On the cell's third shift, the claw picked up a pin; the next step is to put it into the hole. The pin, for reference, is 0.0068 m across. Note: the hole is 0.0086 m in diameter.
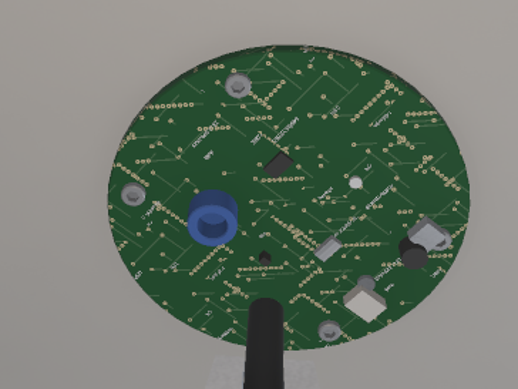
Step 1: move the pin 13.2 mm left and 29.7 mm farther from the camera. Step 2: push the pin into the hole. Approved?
Yes. It's already straight, so go ahead.

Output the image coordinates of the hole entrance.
(211, 226)

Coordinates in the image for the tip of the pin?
(266, 309)

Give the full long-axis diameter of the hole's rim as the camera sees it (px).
31

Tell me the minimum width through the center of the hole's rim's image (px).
25

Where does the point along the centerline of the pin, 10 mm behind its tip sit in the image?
(264, 347)

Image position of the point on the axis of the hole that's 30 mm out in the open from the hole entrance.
(205, 301)

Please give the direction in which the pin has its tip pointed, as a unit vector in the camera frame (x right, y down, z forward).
[0.07, -0.41, 0.91]

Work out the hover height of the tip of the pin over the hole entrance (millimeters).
64.2

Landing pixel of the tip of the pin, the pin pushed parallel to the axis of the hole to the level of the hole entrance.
(264, 137)

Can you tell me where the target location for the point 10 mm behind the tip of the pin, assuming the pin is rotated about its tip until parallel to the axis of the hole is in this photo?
(266, 348)

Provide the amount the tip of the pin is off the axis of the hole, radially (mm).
32.5
